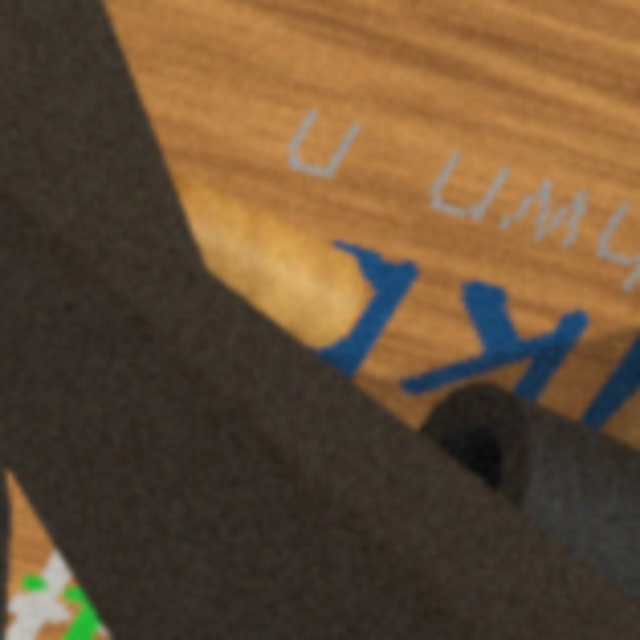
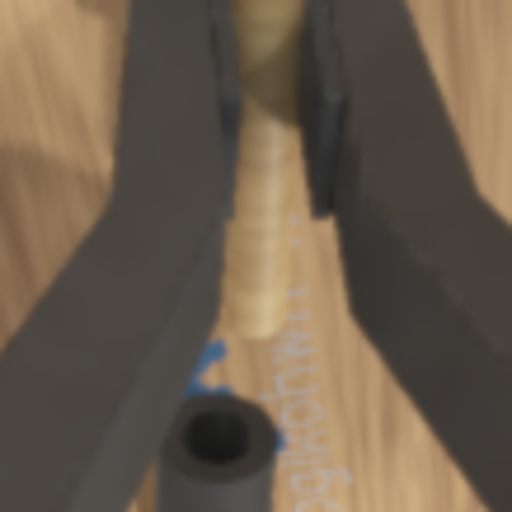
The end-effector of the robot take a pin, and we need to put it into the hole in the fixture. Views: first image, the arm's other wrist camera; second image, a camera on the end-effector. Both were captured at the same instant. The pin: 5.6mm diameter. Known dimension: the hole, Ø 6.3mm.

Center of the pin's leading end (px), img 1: (339, 304)
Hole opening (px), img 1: (463, 476)
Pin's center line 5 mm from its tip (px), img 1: (264, 268)
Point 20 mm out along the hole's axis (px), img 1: (160, 343)
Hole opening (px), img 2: (217, 436)
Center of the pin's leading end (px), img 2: (252, 321)
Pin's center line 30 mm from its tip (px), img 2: (265, 34)
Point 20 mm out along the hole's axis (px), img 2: (227, 279)
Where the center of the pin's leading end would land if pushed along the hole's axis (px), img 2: (247, 385)
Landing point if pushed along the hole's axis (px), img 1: (464, 361)
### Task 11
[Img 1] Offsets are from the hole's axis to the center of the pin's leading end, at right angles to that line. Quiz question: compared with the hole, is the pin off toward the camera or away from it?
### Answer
Away from it
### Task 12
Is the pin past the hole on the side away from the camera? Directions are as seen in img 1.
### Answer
Yes
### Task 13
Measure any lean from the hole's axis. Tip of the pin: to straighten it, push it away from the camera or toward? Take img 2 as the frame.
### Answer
Away
